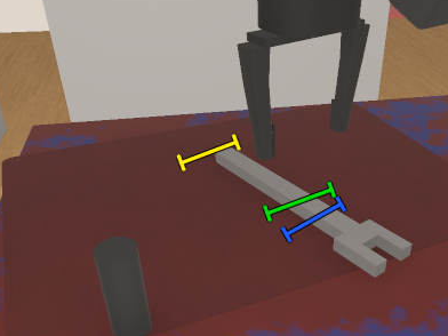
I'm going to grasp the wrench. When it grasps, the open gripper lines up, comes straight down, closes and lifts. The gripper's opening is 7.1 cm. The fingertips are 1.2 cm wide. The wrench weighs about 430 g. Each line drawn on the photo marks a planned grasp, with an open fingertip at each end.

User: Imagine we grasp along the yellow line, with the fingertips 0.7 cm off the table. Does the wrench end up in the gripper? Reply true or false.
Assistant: false
